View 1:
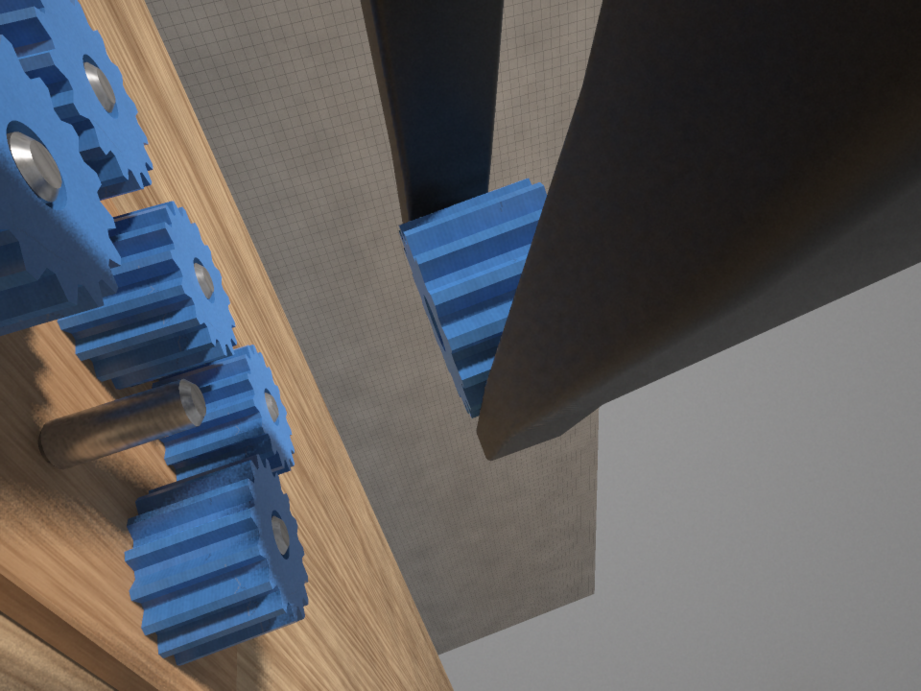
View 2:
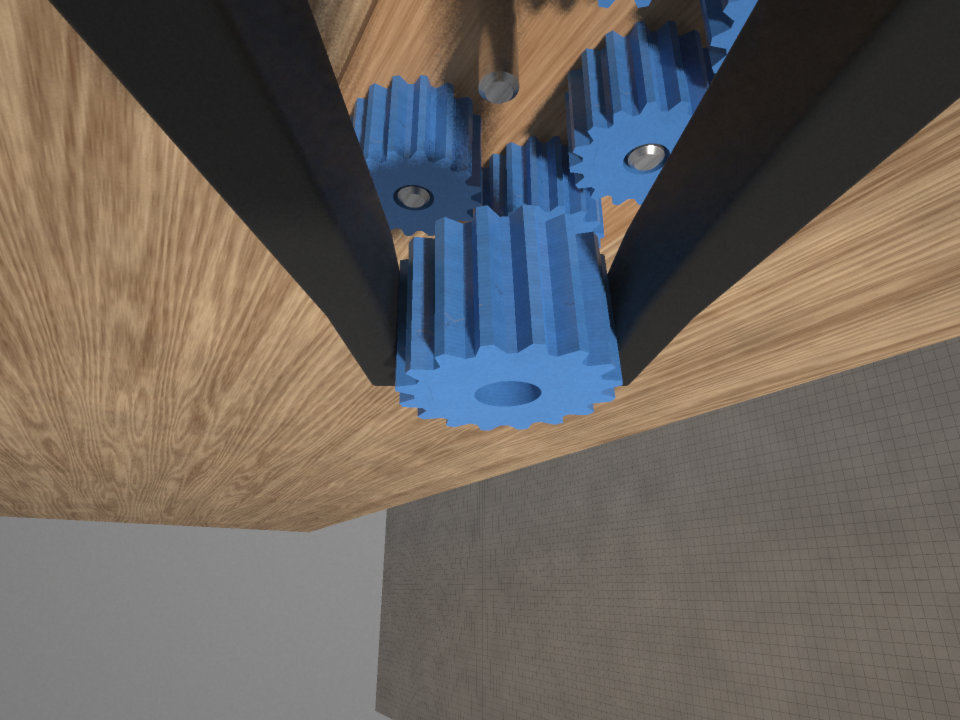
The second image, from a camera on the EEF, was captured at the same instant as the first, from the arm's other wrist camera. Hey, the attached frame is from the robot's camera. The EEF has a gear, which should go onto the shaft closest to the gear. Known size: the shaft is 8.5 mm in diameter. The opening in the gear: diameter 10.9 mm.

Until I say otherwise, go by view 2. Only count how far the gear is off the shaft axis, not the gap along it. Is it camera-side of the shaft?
Yes.
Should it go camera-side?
No.
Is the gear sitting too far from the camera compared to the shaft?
No
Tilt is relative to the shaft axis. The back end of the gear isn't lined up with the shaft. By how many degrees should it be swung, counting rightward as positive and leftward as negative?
-2°
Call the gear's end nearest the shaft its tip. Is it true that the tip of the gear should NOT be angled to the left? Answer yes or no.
yes
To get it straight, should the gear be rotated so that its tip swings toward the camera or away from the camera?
Toward the camera
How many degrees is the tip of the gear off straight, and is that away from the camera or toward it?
4°, away from the camera
